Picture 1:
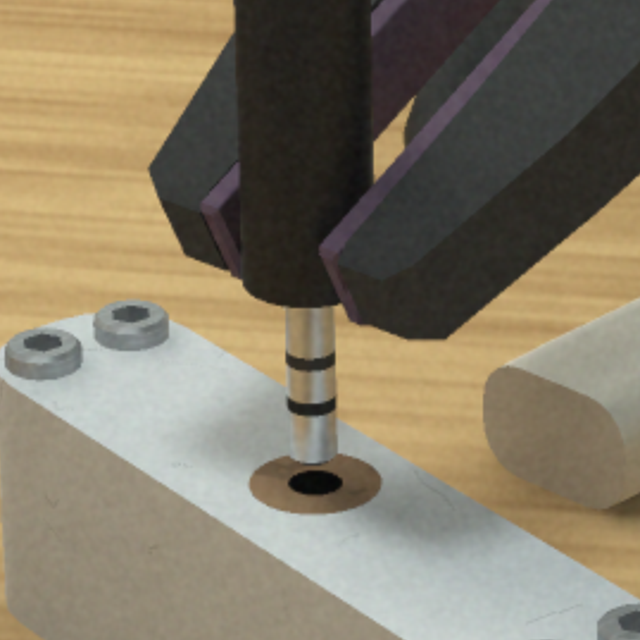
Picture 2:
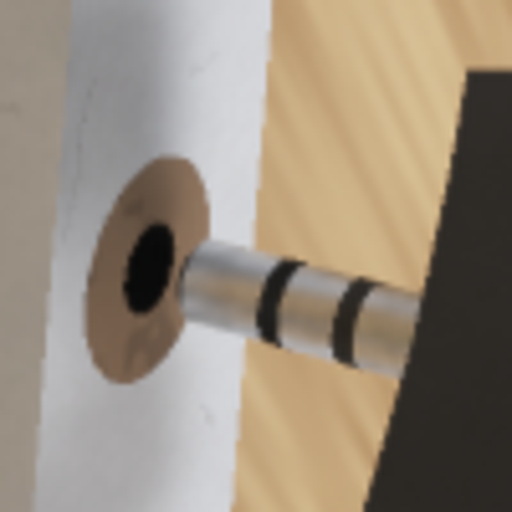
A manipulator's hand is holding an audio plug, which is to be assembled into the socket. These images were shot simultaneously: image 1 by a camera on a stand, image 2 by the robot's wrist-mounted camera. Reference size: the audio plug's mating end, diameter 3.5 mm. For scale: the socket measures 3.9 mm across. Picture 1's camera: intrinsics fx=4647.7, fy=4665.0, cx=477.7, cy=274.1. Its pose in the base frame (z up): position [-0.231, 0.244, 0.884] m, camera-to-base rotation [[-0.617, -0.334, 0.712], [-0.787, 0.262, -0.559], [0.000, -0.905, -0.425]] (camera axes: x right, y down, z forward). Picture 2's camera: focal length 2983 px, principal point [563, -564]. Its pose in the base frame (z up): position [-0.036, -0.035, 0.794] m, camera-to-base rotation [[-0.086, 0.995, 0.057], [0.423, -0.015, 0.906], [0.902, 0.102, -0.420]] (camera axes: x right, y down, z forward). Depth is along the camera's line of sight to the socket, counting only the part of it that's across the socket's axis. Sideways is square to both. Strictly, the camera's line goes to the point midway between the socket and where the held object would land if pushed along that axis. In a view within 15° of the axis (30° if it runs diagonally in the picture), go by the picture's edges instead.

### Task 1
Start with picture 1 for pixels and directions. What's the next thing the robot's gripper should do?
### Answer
It's lined up and straight, so push it straight in.
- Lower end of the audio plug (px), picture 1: [313, 458]
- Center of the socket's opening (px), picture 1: [315, 483]
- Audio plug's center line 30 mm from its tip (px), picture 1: [303, 67]
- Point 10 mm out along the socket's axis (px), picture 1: [313, 357]
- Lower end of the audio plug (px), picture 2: [192, 277]
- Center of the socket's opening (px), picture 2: [148, 268]
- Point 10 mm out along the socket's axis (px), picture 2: [355, 322]
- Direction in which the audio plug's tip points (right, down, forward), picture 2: [-0.90, -0.11, 0.42]
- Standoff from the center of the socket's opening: 2.1 mm
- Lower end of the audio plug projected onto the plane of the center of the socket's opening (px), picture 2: [151, 267]
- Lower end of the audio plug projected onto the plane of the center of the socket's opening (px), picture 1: [313, 484]
